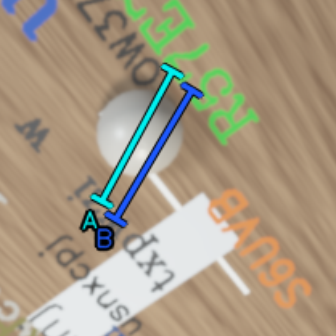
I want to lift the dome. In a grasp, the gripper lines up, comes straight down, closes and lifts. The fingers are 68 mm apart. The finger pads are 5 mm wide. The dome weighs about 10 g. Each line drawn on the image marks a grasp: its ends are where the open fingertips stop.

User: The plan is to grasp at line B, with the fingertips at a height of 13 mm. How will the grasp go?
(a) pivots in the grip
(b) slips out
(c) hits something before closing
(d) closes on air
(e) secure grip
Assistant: b
